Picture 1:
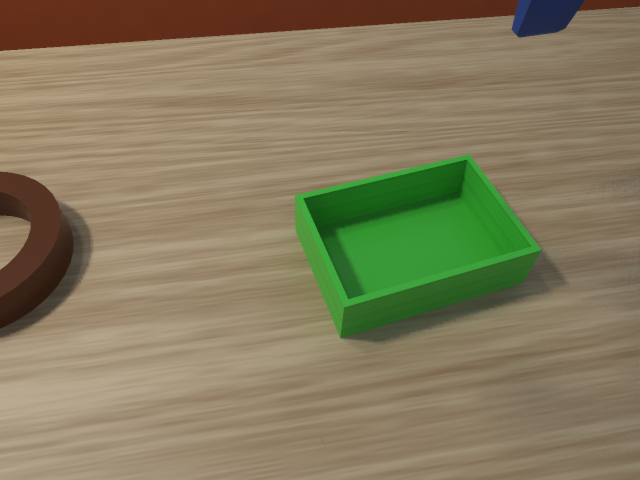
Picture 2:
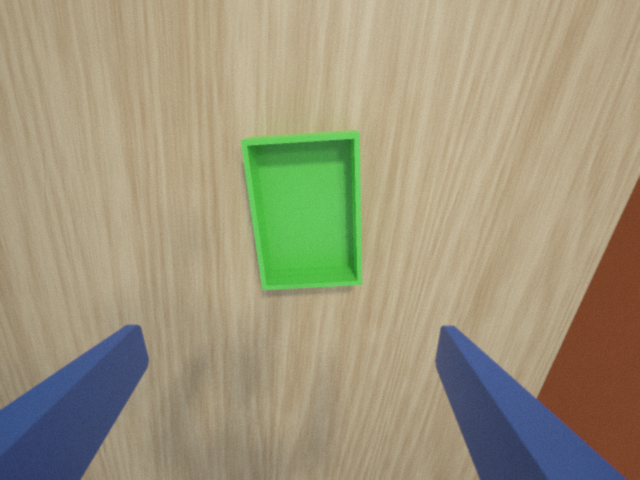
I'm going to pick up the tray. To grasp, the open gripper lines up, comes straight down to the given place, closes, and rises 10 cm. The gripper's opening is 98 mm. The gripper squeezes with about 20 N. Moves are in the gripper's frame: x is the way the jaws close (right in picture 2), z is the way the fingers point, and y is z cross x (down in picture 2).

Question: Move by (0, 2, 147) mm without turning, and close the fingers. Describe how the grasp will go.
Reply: The fingers miss it, and close on air.

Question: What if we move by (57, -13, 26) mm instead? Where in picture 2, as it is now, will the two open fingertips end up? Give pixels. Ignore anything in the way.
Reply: (315, 273) and (565, 273)

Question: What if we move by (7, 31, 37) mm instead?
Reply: (211, 344) and (417, 345)
